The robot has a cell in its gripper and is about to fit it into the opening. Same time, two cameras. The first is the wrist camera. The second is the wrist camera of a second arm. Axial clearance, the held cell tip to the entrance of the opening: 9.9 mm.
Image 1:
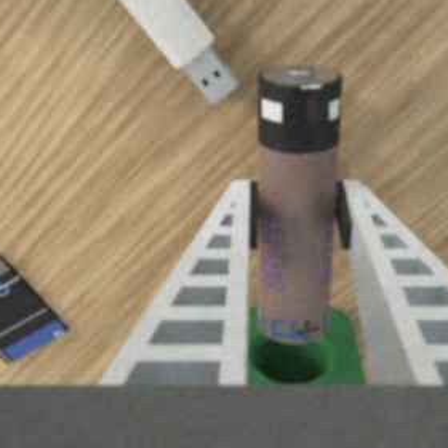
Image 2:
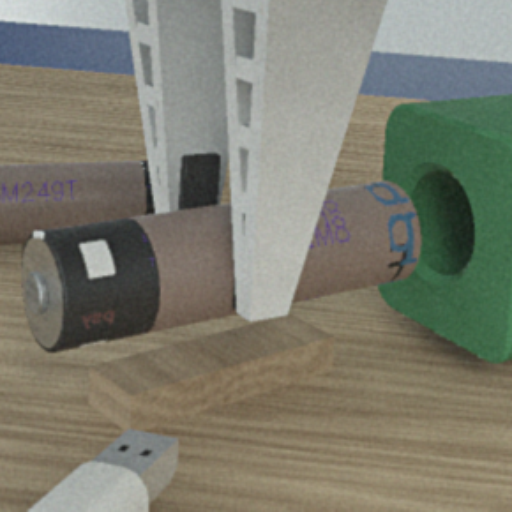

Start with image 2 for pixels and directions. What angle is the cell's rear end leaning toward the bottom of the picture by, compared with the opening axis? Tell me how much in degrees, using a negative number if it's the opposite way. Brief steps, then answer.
Tip at (391, 230)
50 mm back along its center line: (135, 275)
If it were straight, that would be at (135, 274)
The difference has a component of 1.6 px toward the bottom of the picture
At about 6.43 px/mm, that's 1.6 / 6.43 = 0.2 mm
Its rear end leans asin(0.2 / 50) = 0° that way
So: 0
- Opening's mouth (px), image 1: (291, 353)
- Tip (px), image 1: (293, 322)
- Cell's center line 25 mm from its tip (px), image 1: (295, 237)
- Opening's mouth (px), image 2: (434, 224)
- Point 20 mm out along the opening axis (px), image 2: (346, 238)
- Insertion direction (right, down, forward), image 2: [0.78, -0.06, 0.62]
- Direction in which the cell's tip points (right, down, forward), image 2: [0.78, -0.07, 0.62]
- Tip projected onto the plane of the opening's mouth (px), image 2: (433, 223)
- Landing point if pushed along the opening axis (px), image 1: (292, 353)
